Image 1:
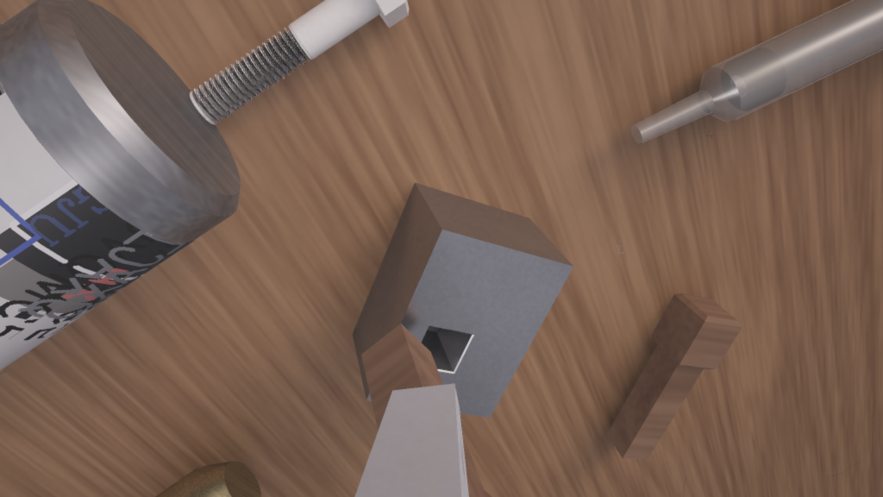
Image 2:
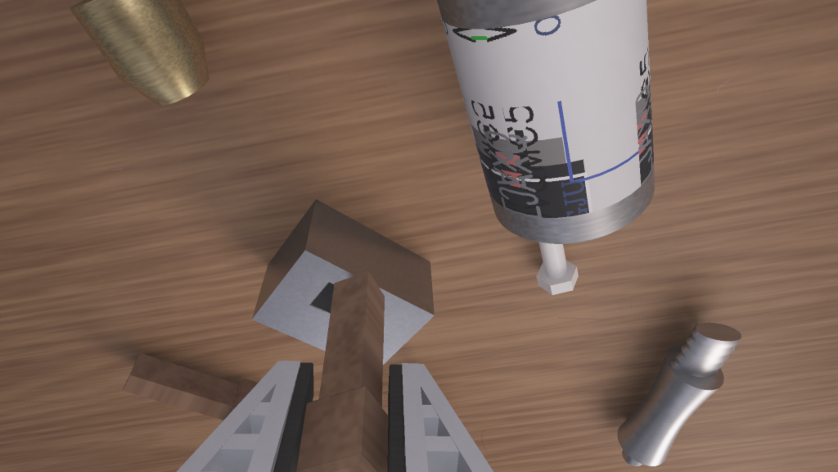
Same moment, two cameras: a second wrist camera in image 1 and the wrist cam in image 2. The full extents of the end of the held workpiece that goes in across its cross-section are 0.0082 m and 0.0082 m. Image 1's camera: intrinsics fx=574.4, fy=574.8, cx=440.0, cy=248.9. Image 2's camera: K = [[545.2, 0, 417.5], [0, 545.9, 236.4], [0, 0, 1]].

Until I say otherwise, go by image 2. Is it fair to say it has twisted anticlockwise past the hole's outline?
No
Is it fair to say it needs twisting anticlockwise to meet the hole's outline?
Yes
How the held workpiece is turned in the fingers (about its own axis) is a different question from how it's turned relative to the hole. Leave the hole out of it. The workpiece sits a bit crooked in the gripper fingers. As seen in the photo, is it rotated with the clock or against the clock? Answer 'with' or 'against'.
against
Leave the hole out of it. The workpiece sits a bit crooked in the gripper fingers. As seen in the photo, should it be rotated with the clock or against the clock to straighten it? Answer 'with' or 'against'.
with
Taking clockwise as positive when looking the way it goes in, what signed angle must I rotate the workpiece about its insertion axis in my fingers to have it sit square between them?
27°
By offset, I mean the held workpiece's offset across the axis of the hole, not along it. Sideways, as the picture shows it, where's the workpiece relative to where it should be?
Too far right
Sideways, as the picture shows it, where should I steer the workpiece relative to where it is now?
Further left
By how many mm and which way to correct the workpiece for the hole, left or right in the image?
5.2 mm left
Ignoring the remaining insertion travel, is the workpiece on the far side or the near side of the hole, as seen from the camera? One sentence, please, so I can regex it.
It is on the near side.
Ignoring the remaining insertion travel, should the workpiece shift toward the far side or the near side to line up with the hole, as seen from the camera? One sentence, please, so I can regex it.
It should shift toward the far side.
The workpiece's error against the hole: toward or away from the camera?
Toward
